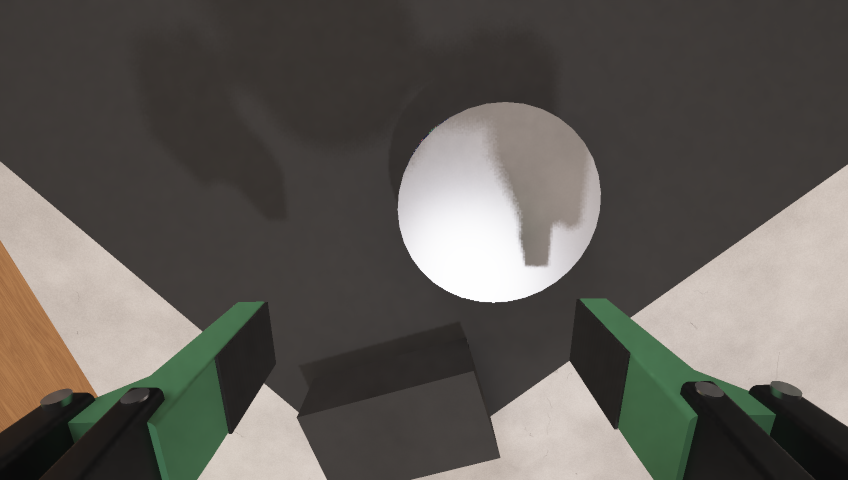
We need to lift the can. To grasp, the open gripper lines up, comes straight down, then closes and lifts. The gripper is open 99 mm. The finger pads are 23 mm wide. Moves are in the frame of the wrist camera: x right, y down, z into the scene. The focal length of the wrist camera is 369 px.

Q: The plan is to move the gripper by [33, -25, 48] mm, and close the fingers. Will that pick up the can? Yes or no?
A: Yes
